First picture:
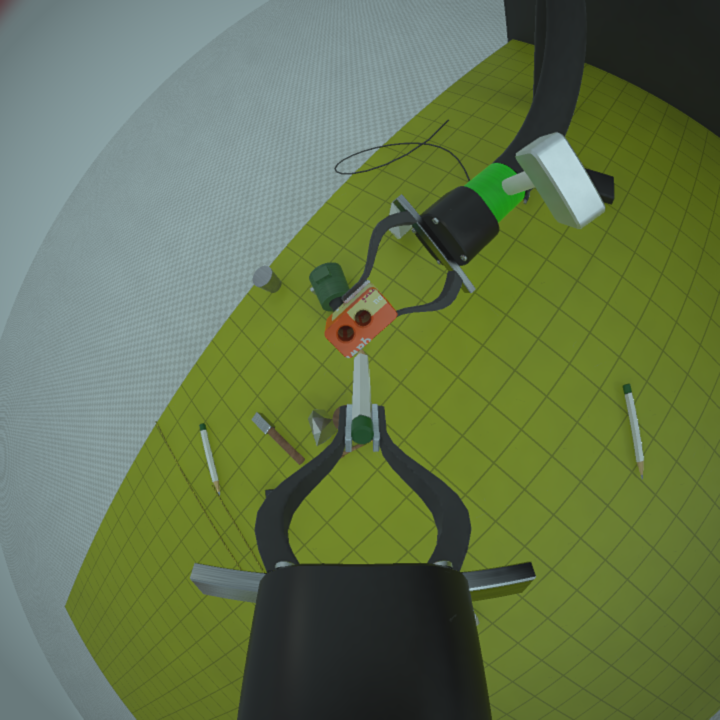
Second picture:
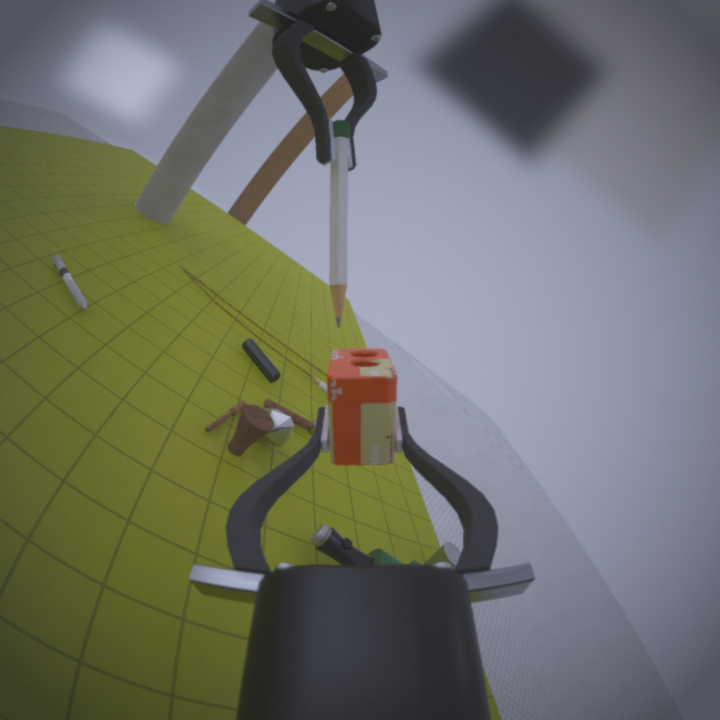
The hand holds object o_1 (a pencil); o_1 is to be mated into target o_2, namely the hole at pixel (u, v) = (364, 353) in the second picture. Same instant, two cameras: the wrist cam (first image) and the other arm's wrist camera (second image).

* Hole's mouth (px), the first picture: [345, 334]
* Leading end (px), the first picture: [361, 348]
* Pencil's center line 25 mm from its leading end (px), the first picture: [361, 364]
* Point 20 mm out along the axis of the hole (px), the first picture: [346, 343]
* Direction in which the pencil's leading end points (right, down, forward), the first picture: [0.00, -0.38, 0.93]
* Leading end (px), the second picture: [338, 328]
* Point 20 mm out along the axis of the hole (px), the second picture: [364, 309]
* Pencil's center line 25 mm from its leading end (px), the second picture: [338, 270]
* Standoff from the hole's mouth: 0.012 m
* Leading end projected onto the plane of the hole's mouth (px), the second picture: [339, 355]
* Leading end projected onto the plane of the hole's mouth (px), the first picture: [360, 343]

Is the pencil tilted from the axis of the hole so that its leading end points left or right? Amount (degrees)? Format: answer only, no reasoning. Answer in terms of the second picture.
0.7° left

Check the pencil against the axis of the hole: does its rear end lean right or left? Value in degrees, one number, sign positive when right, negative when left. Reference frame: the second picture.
+0.7

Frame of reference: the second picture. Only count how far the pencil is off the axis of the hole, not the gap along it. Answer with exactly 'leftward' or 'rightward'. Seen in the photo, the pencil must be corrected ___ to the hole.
rightward

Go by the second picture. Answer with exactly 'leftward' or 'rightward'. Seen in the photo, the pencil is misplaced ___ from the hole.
leftward

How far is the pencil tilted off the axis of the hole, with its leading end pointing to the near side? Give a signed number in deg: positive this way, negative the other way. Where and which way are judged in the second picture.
+3.9

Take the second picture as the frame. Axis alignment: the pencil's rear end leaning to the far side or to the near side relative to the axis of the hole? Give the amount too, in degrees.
3.9° to the far side

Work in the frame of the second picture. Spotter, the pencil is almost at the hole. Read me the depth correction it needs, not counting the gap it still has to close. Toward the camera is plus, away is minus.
-3 mm

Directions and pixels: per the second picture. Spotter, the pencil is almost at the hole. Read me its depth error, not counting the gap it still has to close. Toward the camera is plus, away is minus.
+3 mm
